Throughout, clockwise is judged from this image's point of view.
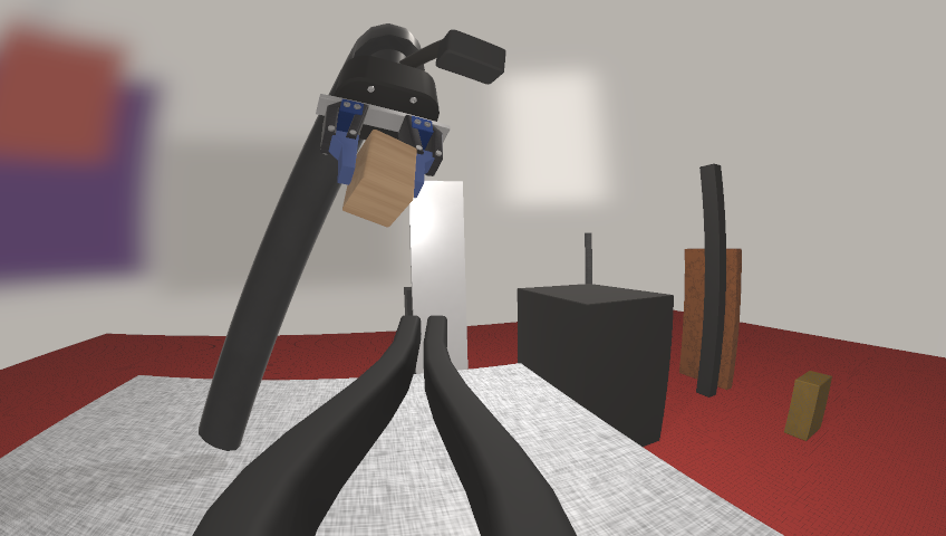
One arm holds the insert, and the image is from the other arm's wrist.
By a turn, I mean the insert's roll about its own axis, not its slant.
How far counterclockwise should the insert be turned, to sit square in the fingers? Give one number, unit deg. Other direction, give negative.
11.4
